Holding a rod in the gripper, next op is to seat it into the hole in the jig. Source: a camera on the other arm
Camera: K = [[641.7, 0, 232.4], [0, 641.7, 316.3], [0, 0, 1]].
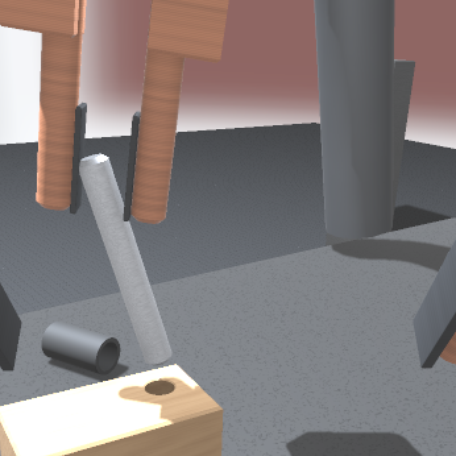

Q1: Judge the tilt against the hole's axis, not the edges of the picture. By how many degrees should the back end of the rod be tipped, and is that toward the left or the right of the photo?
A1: 16°, toward the right.
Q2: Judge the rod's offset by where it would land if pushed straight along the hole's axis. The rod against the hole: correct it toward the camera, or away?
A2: toward the camera
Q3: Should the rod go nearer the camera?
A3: Yes
